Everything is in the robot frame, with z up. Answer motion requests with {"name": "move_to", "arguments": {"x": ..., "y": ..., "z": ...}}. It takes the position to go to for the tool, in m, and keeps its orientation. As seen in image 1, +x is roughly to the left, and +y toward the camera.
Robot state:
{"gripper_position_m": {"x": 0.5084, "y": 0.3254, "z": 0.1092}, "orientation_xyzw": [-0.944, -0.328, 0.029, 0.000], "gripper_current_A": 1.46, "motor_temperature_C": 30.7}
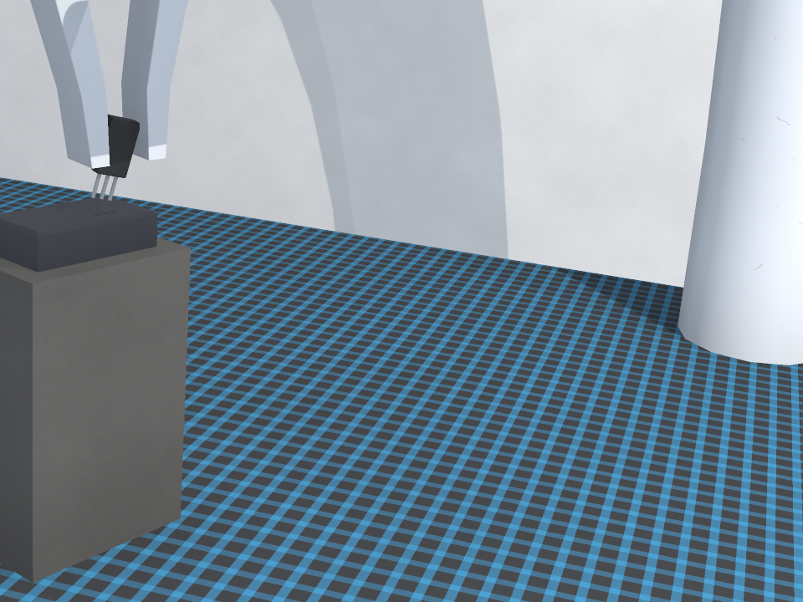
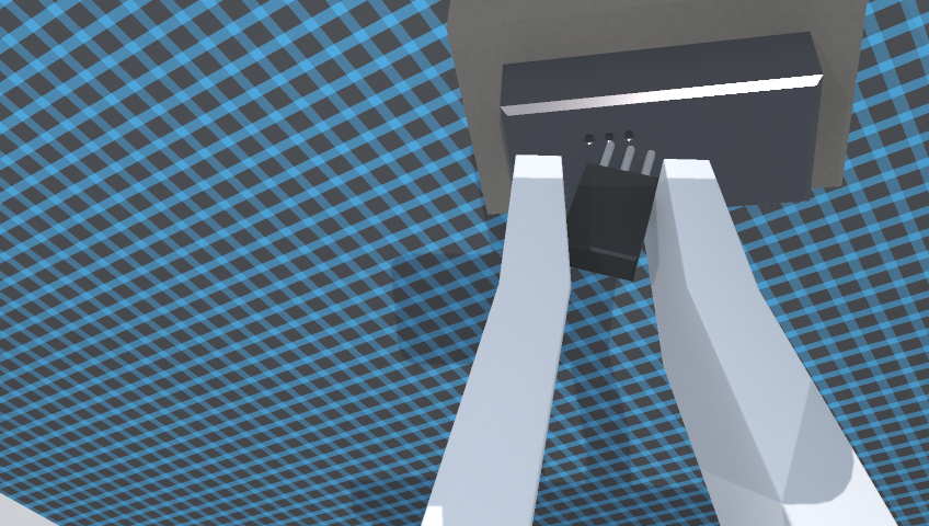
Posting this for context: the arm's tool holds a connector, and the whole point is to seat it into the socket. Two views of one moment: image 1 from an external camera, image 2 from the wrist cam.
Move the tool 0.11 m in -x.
{"name": "move_to", "arguments": {"x": 0.3984, "y": 0.3254, "z": 0.1092}}
